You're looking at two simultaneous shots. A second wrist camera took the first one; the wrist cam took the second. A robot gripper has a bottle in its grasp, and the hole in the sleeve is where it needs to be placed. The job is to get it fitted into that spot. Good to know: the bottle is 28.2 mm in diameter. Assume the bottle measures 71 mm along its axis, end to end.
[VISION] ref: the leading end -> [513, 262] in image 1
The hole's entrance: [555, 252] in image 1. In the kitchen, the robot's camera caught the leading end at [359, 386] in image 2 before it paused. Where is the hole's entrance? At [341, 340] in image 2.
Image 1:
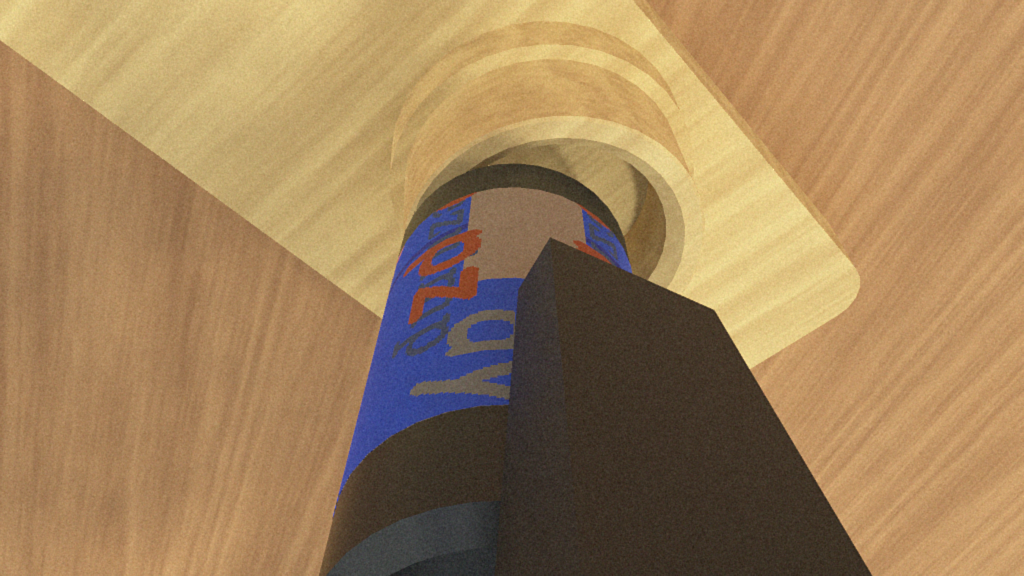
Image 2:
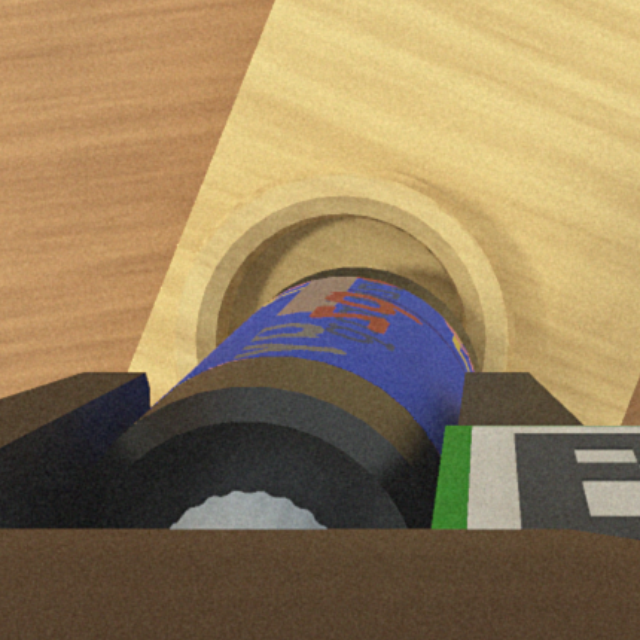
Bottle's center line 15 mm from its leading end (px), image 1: [512, 326]
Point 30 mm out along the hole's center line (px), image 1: [588, 428]
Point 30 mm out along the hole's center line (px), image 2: [328, 358]
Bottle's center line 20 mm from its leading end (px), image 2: [333, 434]
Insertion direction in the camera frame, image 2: [-0.07, 0.00, 1.00]
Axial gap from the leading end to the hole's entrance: 2 mm
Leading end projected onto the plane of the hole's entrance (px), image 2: [359, 384]
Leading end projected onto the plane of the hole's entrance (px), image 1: [512, 251]
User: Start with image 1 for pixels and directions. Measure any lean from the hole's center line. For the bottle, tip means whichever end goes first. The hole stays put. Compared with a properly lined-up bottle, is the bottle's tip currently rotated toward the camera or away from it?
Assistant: The tip is rotated 9.7° away from the camera.
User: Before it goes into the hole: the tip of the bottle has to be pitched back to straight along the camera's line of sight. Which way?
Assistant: Toward the lens
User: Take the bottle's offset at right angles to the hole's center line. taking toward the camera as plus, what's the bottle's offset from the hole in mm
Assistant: +1 mm
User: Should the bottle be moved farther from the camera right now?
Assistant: Yes
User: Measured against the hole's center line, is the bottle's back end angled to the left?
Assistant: Yes
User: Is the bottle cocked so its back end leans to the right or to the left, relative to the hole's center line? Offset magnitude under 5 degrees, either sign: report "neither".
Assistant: neither
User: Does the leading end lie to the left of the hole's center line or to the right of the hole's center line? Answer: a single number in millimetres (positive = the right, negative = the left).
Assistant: -5
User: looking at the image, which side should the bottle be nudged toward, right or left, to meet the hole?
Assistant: right
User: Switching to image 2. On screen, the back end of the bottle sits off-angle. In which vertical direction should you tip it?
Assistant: Up
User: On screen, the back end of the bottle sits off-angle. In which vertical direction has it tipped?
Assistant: Down
